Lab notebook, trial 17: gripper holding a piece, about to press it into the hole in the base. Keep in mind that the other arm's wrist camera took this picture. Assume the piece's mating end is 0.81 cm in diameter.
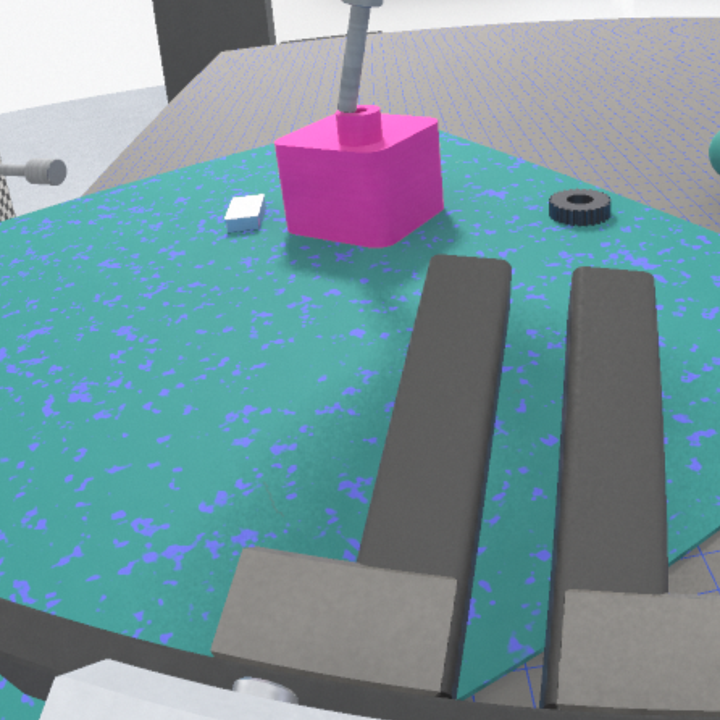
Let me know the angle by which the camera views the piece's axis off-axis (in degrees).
70.9°

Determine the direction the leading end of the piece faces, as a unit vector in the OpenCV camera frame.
[-0.18, 0.84, 0.50]

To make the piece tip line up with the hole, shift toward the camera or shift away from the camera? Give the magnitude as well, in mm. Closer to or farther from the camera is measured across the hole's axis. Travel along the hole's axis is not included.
Can't tell exactly from this view: somewhere between 2 mm toward and 11 mm away. A closer look or another angle would help.

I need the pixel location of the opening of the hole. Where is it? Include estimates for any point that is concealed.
(357, 110)

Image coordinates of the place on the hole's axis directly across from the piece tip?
(357, 108)

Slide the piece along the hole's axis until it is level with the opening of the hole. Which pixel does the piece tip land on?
(346, 112)

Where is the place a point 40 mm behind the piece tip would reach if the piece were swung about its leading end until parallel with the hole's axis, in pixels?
(336, 16)

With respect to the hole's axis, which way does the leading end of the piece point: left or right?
left

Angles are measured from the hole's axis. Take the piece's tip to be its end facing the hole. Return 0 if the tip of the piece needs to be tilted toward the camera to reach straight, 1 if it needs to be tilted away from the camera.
0

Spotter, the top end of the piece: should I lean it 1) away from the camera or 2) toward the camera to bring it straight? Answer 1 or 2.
1

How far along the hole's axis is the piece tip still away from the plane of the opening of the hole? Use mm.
1 mm

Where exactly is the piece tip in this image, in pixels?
(346, 110)
